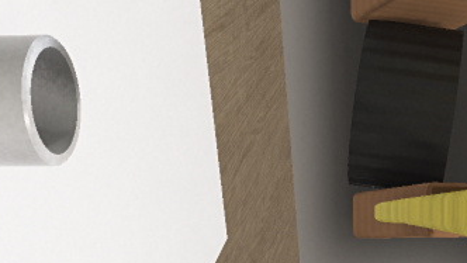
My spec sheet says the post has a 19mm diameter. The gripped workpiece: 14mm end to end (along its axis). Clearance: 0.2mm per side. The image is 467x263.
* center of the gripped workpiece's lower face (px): (360, 102)
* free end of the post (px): (55, 101)
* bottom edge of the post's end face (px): (60, 166)
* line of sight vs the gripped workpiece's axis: 86 deg
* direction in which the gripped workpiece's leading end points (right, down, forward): [-0.99, -0.14, 0.00]
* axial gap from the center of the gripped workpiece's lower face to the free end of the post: 44.2 mm
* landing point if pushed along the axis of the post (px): (69, 106)
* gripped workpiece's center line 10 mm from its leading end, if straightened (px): (426, 101)

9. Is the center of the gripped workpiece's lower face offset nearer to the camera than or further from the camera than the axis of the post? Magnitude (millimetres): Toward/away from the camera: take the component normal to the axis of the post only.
4.9 mm further
